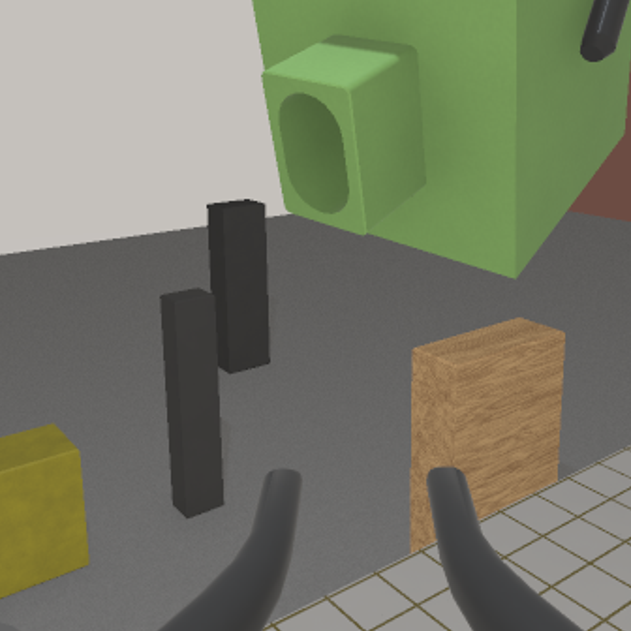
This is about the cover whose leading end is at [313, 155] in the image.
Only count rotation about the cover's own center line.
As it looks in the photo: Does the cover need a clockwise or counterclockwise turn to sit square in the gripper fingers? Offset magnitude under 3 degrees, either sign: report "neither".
Counterclockwise

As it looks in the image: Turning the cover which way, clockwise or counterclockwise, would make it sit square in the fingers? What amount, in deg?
Counterclockwise, 15 degrees
